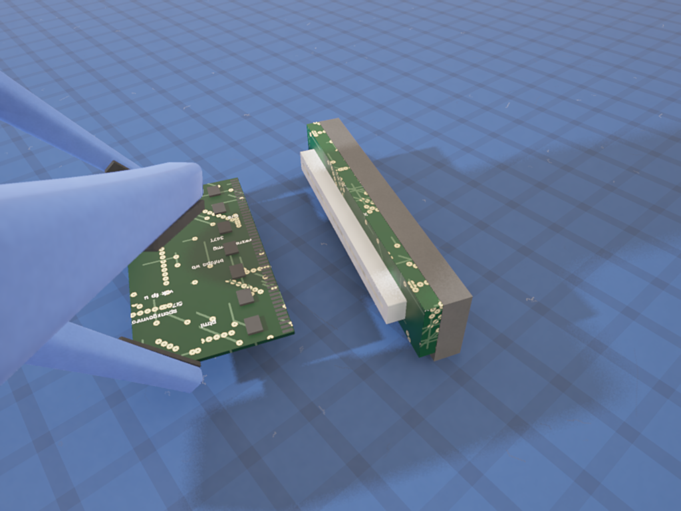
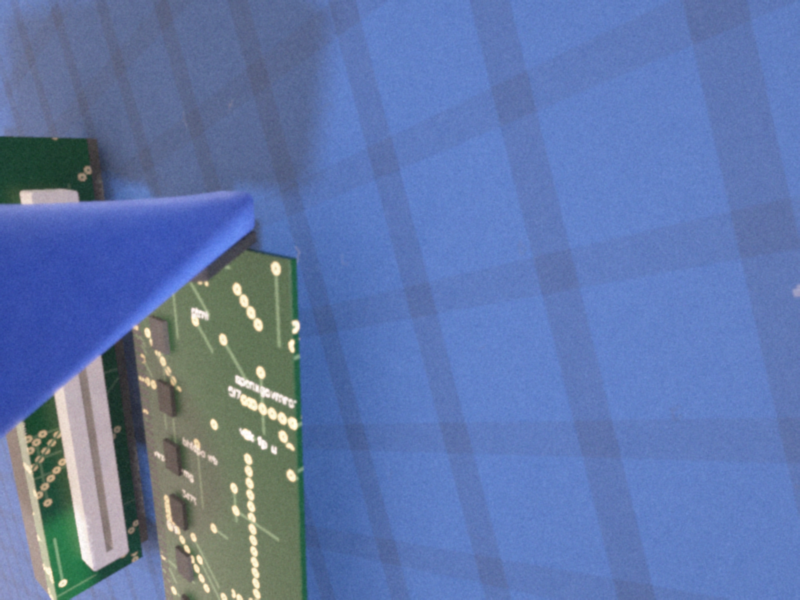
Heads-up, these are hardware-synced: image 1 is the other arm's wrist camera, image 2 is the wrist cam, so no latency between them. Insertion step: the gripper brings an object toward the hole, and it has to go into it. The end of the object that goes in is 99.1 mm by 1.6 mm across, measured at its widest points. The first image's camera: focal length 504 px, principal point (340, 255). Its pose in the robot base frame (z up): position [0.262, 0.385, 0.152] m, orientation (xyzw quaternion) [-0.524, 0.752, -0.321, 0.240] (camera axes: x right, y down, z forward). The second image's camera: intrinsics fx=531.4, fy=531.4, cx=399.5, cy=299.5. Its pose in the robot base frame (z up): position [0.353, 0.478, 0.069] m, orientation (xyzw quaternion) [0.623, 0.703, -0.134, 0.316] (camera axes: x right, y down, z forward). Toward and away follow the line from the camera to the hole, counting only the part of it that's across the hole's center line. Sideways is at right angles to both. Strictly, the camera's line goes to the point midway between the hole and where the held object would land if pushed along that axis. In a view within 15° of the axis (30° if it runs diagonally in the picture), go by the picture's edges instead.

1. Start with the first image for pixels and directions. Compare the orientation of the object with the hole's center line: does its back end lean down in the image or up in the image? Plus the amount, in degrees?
0°

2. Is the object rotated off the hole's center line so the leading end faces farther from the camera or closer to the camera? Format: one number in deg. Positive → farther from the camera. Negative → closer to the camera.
0

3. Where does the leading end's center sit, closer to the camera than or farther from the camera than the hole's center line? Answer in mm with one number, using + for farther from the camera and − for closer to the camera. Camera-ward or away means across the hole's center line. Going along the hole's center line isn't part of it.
0.0

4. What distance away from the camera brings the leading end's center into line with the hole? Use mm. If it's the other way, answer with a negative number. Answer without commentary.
0.0
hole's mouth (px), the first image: (336, 224)
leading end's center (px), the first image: (261, 242)
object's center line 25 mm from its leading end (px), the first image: (200, 257)
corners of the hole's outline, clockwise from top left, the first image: (304, 164), (380, 301), (380, 305), (304, 168)
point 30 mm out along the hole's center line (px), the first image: (267, 241)
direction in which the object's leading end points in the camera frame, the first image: [0.94, -0.25, 0.23]
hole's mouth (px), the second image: (86, 396)
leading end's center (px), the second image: (148, 436)
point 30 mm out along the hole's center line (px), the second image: (143, 433)
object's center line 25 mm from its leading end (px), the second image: (211, 477)
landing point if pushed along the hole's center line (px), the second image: (86, 396)
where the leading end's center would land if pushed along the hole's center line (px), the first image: (336, 224)

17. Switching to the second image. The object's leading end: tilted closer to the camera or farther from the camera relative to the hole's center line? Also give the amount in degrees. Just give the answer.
0°
